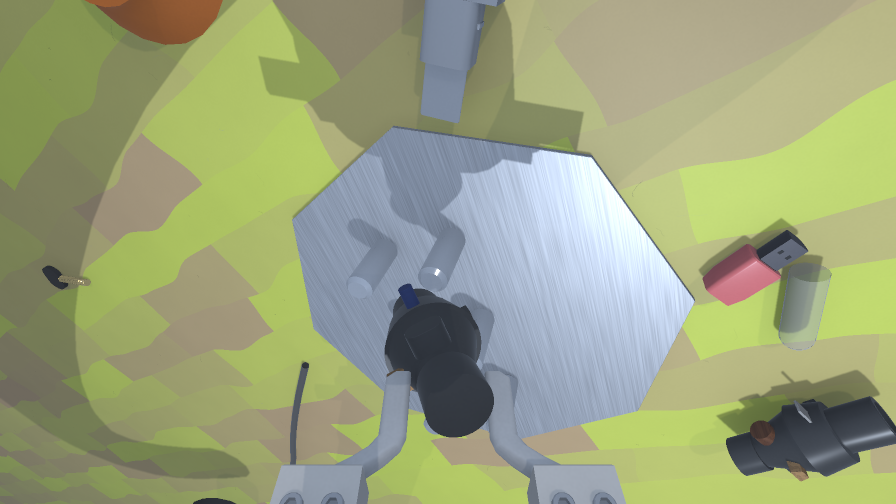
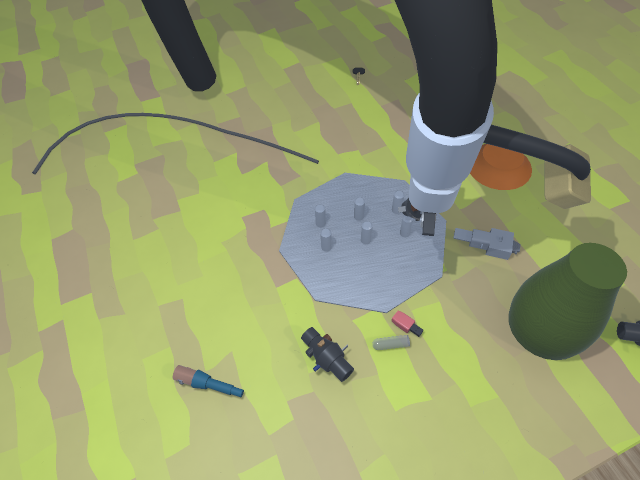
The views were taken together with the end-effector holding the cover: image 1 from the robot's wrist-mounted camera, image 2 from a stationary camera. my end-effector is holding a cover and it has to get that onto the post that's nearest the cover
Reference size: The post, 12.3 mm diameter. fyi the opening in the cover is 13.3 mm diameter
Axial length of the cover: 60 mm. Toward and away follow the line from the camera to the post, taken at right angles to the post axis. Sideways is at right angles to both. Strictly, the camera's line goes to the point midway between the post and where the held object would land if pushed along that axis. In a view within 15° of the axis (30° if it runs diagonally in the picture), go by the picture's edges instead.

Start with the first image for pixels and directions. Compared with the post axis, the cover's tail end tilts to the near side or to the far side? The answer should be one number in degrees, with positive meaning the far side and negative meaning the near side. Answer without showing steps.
-31
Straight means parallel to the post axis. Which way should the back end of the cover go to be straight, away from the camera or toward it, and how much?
Away from the camera, 31 degrees.
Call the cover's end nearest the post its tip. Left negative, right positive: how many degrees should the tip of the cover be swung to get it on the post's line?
19°
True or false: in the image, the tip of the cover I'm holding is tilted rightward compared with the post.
False
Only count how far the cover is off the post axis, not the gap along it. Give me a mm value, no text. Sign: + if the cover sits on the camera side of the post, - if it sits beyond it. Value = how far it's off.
-1.7
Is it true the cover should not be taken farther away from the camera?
Yes
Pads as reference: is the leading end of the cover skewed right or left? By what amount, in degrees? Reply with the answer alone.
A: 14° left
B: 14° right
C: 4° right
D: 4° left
A
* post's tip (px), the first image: (431, 282)
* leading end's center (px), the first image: (417, 311)
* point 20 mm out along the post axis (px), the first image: (414, 316)
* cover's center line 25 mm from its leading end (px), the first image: (430, 341)
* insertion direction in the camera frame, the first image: [0.27, -0.56, 0.78]
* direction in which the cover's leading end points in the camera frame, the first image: [-0.24, -0.25, 0.94]
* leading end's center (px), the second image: (408, 208)
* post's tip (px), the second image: (408, 217)
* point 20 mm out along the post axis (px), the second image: (410, 206)
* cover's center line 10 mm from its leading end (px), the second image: (412, 207)
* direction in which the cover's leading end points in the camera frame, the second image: [-0.23, 0.03, 0.97]
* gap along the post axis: 15.7 mm
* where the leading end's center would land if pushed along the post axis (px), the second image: (406, 216)
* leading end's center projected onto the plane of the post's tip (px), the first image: (429, 284)
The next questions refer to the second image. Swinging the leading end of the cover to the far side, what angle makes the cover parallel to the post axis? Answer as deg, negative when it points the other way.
-28
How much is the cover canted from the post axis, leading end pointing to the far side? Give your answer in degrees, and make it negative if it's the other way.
28
